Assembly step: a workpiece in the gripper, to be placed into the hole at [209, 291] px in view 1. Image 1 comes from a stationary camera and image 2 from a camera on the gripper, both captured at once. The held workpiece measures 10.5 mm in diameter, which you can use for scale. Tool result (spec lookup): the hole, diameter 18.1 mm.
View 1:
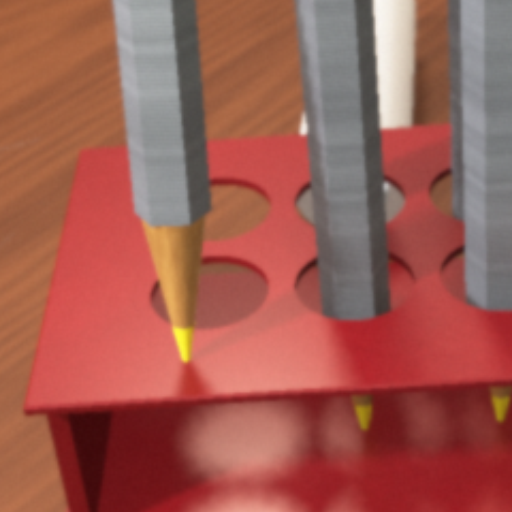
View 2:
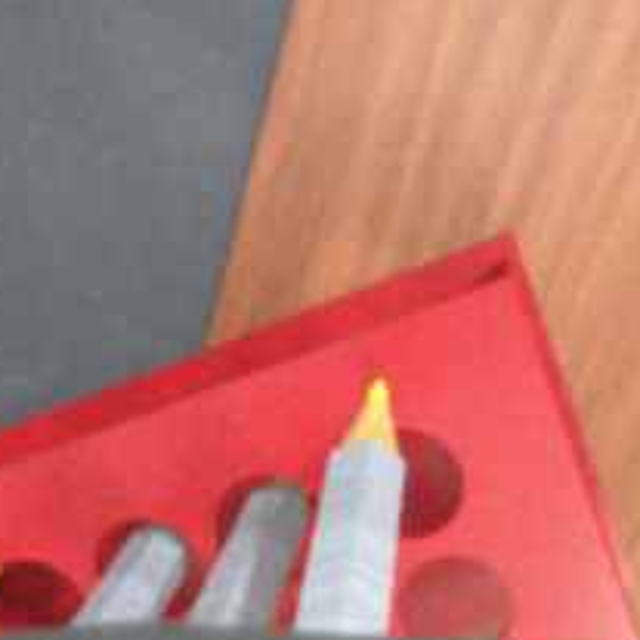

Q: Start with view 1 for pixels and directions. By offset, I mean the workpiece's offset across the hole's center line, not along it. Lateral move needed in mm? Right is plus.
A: 4.8 mm
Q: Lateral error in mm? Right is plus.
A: -4.8 mm
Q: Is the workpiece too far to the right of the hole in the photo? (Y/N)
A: N
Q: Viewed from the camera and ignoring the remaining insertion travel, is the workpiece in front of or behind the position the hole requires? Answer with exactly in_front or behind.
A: in_front
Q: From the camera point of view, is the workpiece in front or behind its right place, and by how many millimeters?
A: In front, 15.2 mm
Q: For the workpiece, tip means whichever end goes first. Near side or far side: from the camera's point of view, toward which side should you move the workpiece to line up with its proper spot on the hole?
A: Far side
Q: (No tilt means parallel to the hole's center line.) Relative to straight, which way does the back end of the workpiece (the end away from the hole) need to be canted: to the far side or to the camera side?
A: Camera side
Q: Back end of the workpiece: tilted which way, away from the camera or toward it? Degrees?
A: Away from the camera, 9°
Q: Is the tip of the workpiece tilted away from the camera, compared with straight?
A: No
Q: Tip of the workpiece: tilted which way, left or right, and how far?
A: 3° to the left
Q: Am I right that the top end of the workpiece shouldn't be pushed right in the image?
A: Yes
